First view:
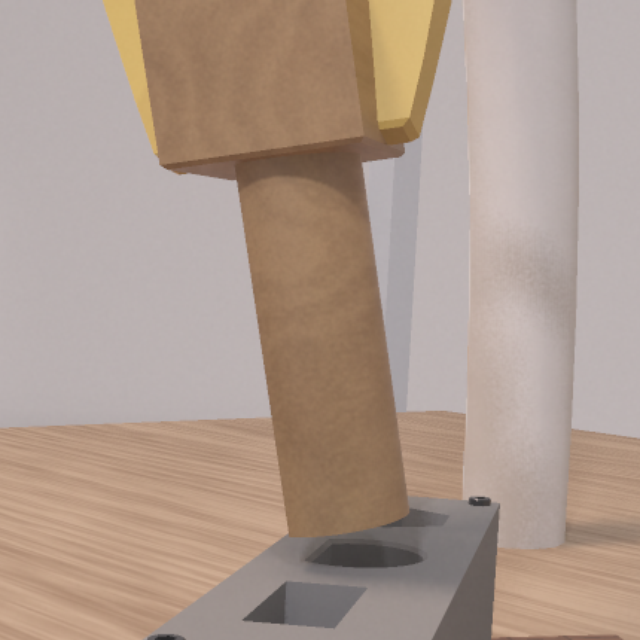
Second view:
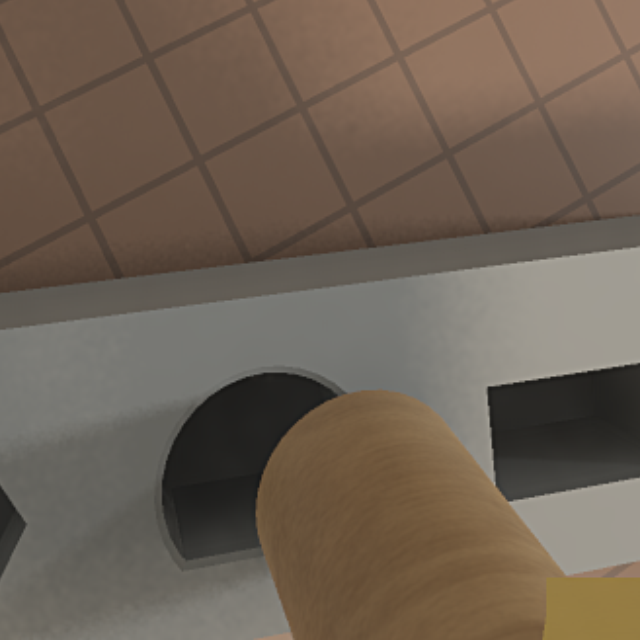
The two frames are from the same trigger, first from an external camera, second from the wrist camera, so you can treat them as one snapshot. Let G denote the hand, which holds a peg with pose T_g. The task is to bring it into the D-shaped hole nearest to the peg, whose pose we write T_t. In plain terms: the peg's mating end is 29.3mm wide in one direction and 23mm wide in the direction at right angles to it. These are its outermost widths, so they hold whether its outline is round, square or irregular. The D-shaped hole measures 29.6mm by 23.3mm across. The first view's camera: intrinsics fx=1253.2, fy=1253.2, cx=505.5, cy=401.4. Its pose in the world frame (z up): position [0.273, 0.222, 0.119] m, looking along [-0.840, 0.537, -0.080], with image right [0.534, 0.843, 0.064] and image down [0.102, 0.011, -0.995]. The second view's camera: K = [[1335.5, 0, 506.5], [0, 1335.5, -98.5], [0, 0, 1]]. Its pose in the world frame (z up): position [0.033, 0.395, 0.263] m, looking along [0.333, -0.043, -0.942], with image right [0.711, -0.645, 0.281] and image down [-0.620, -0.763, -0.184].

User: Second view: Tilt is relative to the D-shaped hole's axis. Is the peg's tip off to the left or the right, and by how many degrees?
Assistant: The left, 3°

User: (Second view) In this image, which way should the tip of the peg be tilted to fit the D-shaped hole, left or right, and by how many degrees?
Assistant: Right, 3 degrees

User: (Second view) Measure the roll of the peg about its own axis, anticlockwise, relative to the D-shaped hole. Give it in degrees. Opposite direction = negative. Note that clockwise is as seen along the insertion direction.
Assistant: -2

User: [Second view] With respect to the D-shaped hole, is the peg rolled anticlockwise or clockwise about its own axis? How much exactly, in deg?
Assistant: 2° clockwise

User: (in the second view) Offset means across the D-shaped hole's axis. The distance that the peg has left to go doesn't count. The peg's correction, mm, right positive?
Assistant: -12 mm

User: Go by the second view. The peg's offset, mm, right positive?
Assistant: 12 mm

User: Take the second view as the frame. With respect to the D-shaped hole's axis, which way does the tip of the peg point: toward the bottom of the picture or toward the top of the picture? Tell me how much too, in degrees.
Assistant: 10° up

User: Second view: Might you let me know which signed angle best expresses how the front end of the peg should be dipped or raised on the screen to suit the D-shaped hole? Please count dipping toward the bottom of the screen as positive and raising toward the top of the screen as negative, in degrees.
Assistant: +10°
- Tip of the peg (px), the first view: [342, 520]
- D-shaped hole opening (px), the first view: [358, 552]
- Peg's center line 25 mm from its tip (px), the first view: [325, 406]
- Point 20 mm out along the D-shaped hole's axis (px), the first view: [363, 464]
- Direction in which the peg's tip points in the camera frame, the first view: [0.13, 0.99, 0.11]
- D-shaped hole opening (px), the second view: [269, 483]
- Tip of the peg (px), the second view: [363, 497]
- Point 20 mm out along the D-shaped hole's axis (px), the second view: [287, 518]
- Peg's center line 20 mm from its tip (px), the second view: [400, 565]
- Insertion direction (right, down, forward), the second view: [-0.28, 0.18, 0.94]
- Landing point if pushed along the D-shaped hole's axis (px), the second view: [351, 482]
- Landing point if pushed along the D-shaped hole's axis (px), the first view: [339, 562]
